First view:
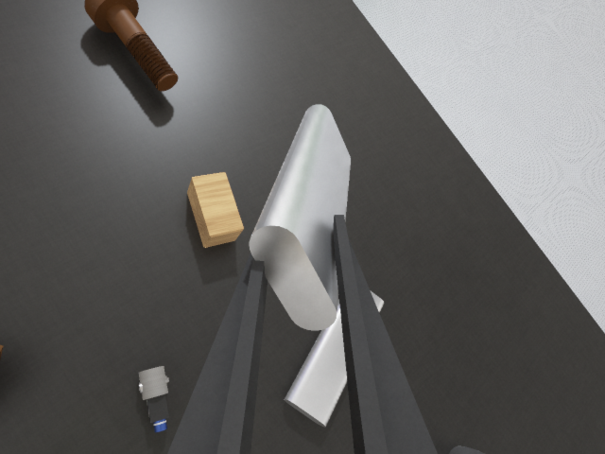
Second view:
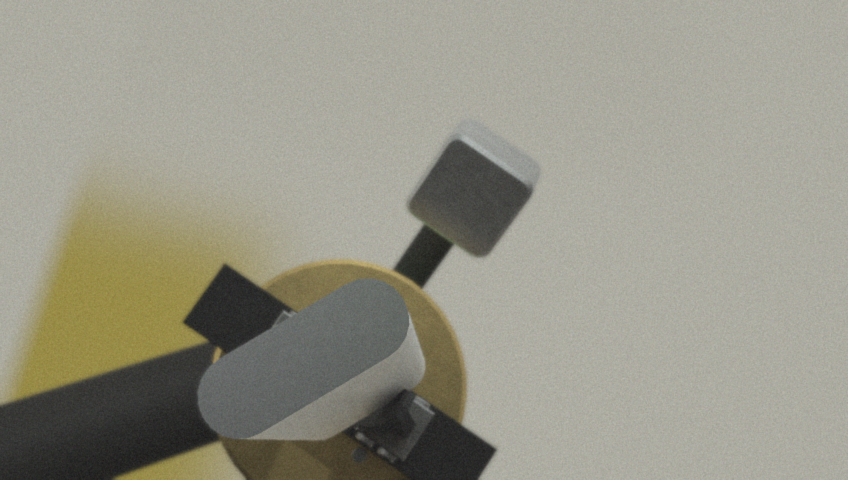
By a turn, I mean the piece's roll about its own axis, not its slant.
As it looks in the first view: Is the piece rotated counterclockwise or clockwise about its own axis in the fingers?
counterclockwise

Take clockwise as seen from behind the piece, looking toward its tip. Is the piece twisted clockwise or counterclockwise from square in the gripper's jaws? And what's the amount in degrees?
25 degrees counterclockwise

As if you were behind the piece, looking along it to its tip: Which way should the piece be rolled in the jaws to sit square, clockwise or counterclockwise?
clockwise

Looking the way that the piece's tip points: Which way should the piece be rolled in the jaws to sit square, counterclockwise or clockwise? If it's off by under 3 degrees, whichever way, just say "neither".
clockwise
